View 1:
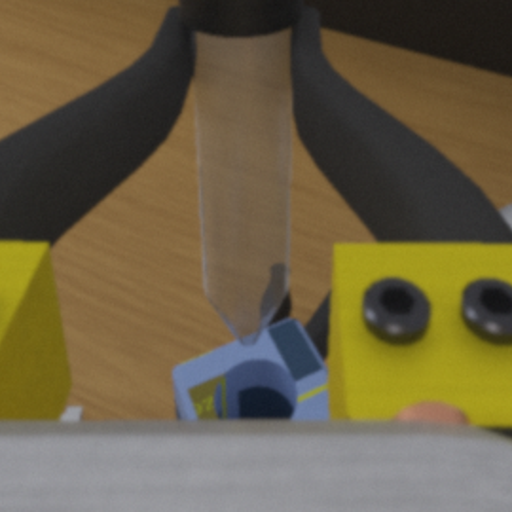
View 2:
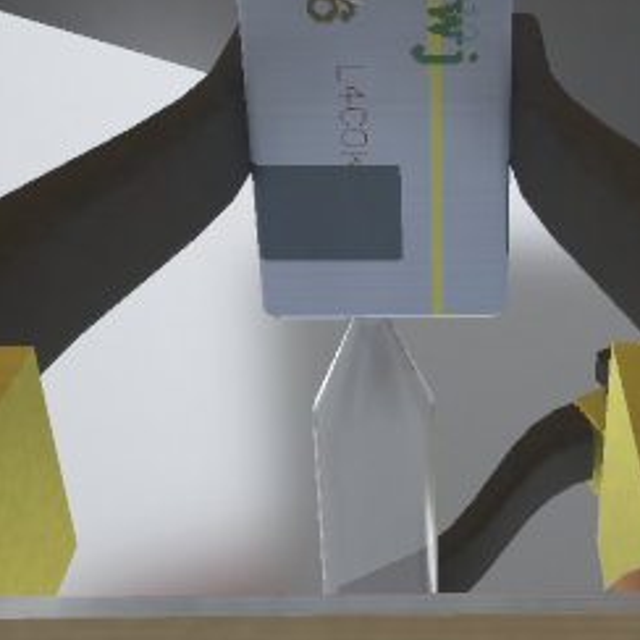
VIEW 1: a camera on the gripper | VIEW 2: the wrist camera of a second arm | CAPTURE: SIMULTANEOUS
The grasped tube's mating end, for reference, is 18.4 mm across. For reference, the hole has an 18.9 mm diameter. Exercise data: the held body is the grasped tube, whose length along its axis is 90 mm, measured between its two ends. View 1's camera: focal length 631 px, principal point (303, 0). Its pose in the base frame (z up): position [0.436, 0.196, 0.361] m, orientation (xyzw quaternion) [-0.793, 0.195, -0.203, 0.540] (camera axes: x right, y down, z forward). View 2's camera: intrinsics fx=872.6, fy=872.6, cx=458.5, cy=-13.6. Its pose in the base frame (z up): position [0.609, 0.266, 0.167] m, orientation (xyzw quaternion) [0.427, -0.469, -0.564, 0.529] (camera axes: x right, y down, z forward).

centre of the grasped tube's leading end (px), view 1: (248, 337)
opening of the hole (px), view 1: (256, 396)
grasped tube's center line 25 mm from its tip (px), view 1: (246, 251)
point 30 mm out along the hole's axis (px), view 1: (254, 296)
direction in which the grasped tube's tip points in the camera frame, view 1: [-0.02, 0.93, 0.37]
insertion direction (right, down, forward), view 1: [-0.02, 0.93, 0.37]
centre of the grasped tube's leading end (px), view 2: (370, 315)
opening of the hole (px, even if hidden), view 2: (405, 240)
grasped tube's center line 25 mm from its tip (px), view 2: (375, 451)
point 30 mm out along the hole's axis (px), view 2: (409, 410)
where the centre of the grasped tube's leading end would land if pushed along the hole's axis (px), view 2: (367, 242)
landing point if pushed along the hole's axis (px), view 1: (248, 375)

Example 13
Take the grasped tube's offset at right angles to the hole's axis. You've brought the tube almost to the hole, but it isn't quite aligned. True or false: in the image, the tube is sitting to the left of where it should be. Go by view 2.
True

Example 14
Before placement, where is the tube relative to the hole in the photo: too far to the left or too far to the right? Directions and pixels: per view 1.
It's too far to the left.

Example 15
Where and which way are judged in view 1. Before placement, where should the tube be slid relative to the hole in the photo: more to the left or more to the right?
It should be slid more to the right.
